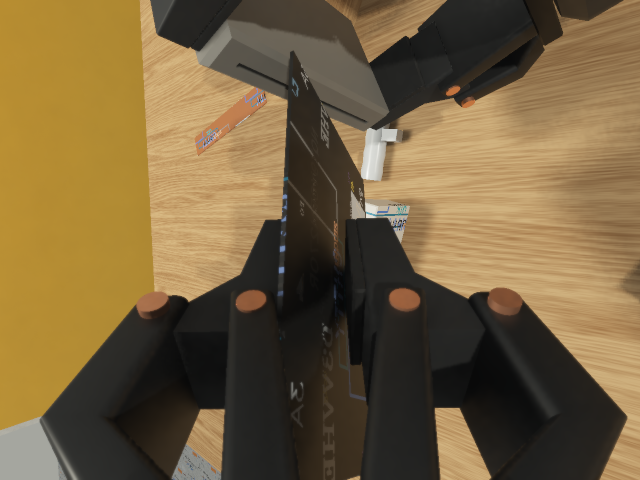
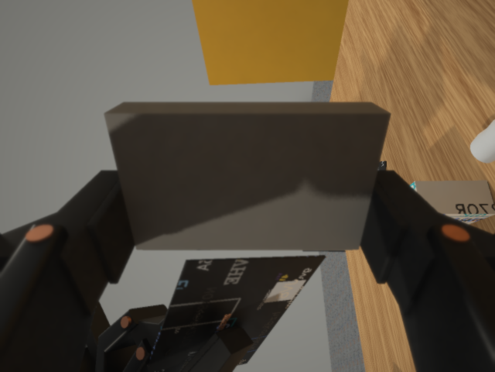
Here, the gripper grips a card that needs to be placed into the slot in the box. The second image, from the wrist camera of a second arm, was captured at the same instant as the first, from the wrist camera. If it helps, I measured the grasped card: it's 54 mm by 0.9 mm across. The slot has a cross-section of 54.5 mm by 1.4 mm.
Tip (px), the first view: (334, 128)
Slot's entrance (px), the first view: (315, 99)
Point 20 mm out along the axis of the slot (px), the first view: (337, 160)
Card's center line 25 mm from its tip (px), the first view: (336, 200)
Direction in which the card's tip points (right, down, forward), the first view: [0.00, -0.89, 0.46]
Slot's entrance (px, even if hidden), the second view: (250, 238)
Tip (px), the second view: (265, 257)
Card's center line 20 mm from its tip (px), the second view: (244, 293)
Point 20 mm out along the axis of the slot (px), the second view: (249, 283)
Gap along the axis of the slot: 0.82 cm
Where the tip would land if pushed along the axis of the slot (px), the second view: (265, 238)
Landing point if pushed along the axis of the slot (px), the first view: (325, 105)
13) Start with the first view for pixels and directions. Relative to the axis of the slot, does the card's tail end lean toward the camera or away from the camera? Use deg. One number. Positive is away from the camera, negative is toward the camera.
-16
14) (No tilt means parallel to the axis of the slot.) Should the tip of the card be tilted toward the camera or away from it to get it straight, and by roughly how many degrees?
Toward the camera, 16°
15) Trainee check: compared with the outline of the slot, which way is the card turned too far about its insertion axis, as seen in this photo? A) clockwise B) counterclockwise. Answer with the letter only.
A
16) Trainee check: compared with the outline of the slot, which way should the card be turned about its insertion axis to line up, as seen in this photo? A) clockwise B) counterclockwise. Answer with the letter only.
B
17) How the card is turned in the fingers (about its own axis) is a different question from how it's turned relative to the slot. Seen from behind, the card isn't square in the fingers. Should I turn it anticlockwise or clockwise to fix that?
clockwise
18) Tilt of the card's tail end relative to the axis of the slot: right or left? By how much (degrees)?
14° left
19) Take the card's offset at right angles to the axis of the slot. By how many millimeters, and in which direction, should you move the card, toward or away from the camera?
4.5 mm toward the camera
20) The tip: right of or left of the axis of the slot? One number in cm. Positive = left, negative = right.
-0.23
